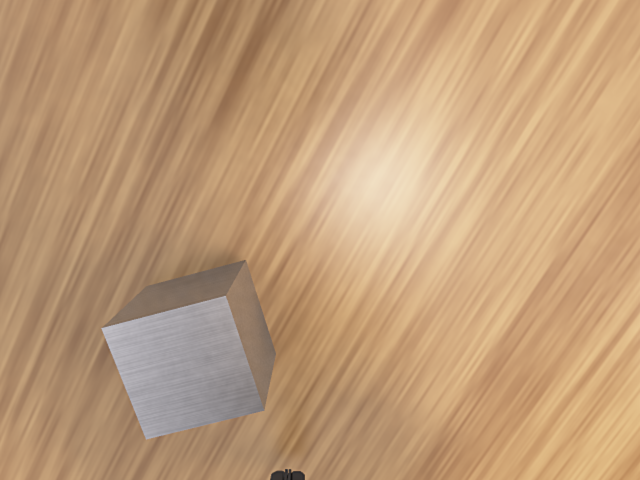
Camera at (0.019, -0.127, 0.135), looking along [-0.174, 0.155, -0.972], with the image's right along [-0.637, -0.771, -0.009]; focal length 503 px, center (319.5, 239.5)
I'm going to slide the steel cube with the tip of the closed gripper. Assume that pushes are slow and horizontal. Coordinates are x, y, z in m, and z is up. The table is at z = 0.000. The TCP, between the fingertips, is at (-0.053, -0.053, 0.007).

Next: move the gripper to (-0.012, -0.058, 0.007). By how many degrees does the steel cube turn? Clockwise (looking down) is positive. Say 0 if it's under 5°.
17
